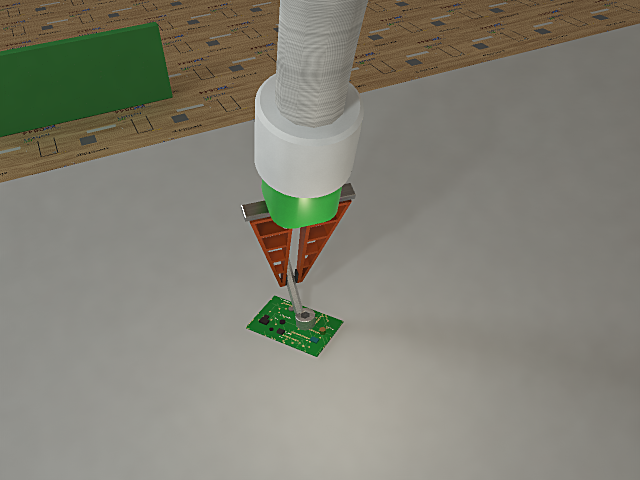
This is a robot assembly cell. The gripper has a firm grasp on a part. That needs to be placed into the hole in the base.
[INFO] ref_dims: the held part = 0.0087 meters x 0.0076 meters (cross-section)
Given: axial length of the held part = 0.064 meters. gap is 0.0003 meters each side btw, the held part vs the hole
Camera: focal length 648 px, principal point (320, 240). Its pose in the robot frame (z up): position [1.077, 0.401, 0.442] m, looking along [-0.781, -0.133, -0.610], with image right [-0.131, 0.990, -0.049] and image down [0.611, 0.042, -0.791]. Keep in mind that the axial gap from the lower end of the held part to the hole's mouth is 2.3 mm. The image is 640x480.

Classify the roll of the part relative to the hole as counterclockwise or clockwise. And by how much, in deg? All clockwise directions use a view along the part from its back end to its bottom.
Hard to tell from this view: probably between 34 degrees clockwise and 2 degrees counterclockwise. I'd look again from closer, or from another side.
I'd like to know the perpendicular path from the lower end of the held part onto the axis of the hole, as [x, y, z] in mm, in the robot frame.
[1.0, 6.0, 0.0]
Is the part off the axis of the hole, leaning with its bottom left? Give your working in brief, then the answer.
Bottom at (298, 311)
30 mm back along its center line: (291, 284)
If it were straight, that would be at (296, 288)
The difference has a component of 4.9 px left
At about 1.09 px/mm, that's 4.9 / 1.09 = 4.5 mm
Its back end leans asin(4.5 / 30) = 9° that way, so its bottom points right
Answer: No
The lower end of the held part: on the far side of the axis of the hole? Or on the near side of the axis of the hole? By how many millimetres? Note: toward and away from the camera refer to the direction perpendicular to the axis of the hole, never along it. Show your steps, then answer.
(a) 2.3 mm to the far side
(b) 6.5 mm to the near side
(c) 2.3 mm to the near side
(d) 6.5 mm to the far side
Bottom at (298, 311), hole at (305, 314)
Gap along the axis ≈ 2.3 mm
Pushed straight in, it lands at (299, 313)
Its miss has a component of 1.7 px to the far side
Scale that way ≈ 0.74 px/mm
Offset = 1.7 / 0.74 = 2.3 mm
Answer: a
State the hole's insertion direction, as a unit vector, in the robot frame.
[0.00, 0.00, -1.00]
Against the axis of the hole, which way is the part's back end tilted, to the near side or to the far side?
Far side
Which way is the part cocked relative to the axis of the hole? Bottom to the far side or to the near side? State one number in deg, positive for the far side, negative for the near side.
-14
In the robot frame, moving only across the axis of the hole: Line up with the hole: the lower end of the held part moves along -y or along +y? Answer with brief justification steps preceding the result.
Move right ≈ 5.7 mm, along [-0.22, 0.98, 0.00]
Move to the far side ≈ -2.3 mm, along [-0.98, -0.22, 0.00]
y: 5.7 × 0.98 + -2.3 × -0.22 = 6.1 mm
Answer: +y
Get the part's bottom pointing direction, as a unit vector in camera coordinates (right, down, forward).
[0.22, 0.89, 0.40]
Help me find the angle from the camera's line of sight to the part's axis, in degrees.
61 degrees
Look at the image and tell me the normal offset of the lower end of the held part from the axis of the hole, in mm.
6.1 mm
